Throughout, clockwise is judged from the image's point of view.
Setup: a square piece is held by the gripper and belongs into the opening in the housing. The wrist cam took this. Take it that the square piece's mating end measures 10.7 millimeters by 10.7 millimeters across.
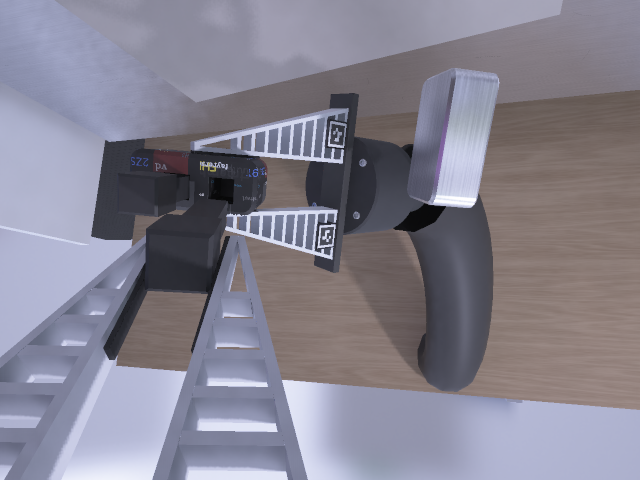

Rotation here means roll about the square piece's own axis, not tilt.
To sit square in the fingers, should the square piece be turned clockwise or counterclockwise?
counterclockwise

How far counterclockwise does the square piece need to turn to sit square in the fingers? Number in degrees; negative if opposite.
5
